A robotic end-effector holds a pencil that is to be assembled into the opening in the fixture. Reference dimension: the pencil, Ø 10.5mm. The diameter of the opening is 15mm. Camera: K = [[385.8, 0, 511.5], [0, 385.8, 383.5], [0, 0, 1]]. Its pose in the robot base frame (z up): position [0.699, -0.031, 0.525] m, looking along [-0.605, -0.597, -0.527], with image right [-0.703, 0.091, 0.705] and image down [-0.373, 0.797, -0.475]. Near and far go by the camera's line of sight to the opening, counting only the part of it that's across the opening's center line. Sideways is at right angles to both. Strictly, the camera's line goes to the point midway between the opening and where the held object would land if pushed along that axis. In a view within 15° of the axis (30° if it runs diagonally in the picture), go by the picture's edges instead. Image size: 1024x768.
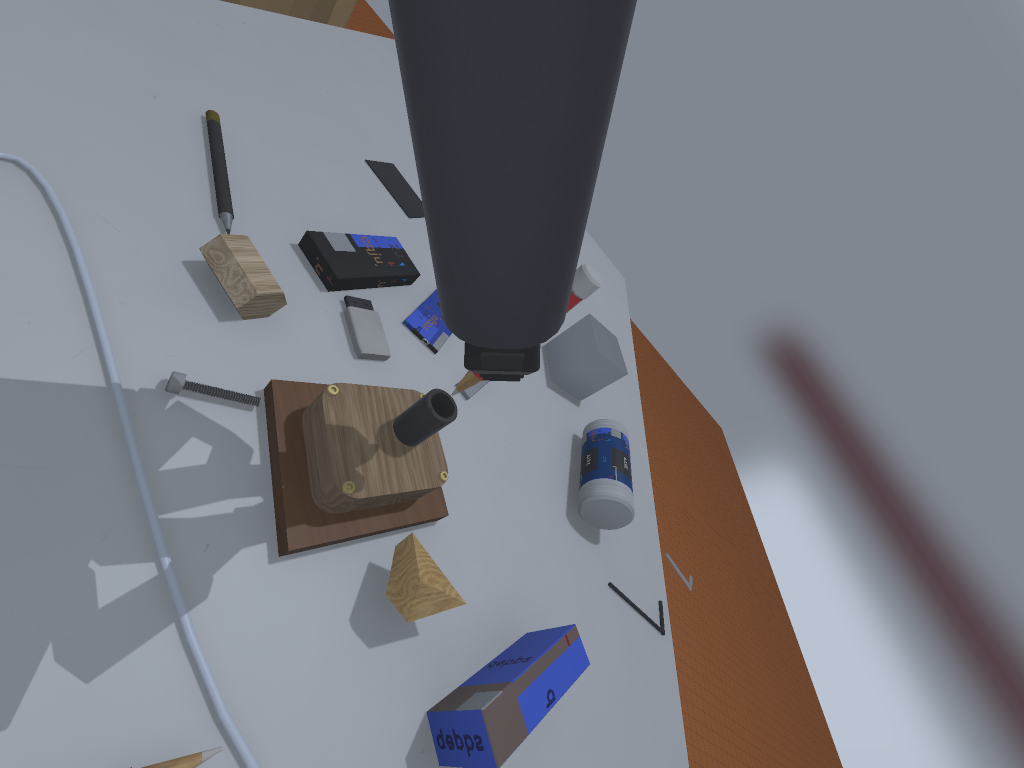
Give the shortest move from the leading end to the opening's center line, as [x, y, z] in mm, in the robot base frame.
[-3.3, -1.7, 0.0]
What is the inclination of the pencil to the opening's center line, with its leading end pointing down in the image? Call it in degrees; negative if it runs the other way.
3
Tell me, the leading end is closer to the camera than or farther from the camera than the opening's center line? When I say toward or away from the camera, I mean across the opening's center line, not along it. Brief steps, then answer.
Leading end at (452,394), opening at (443,405)
Gap along the axis ≈ 11.9 mm
Pushed straight in, it lands at (437,405)
Its miss has a component of 4.6 px closer to the camera
Scale that way ≈ 1.34 px/mm
Offset = 4.6 / 1.34 = 3.4 mm
So: Closer
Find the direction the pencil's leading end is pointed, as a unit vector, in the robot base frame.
[-0.07, 0.00, -1.00]
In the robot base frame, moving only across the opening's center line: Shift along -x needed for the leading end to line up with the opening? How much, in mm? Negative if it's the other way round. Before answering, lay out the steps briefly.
Move down in the image ≈ 1.4 mm, along [-0.75, 0.66, 0.00]
Move farther from the camera ≈ 3.4 mm, along [-0.66, -0.75, 0.00]
x: 1.4 × -0.75 + 3.4 × -0.66 = -3.3 mm
So: 3.3
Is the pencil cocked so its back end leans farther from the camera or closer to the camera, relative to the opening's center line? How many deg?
3° closer
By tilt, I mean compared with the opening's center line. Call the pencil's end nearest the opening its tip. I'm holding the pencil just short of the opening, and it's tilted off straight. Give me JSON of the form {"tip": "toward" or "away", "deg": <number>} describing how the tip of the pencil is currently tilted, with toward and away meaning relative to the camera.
{"tip": "away", "deg": 3}
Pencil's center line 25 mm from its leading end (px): (483,368)
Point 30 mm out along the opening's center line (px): (481,376)
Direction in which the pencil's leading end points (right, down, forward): [-0.65, 0.50, 0.57]
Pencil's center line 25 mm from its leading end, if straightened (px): (486,369)
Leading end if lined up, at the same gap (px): (457,394)
